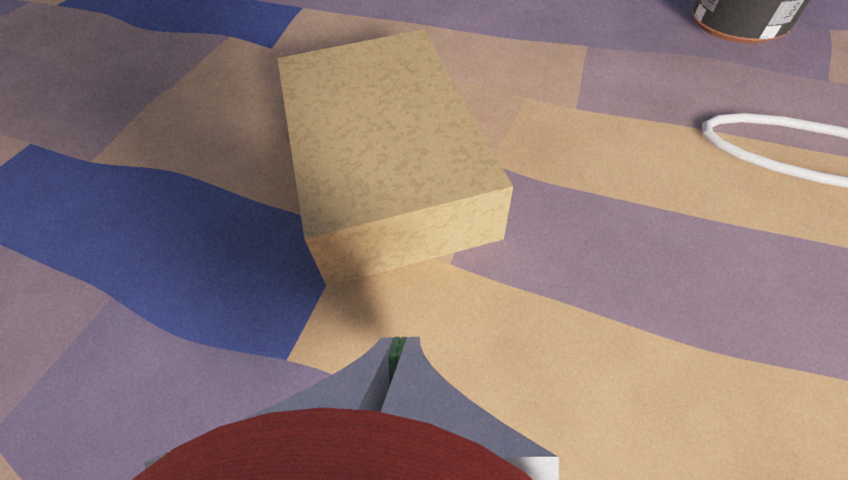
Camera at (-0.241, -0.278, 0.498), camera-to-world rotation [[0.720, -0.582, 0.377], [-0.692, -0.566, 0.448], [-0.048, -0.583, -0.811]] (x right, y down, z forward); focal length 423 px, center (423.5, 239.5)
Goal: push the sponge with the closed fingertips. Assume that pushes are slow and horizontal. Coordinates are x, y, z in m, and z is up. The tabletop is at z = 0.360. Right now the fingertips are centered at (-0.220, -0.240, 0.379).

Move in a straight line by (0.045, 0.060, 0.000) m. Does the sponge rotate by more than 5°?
No.
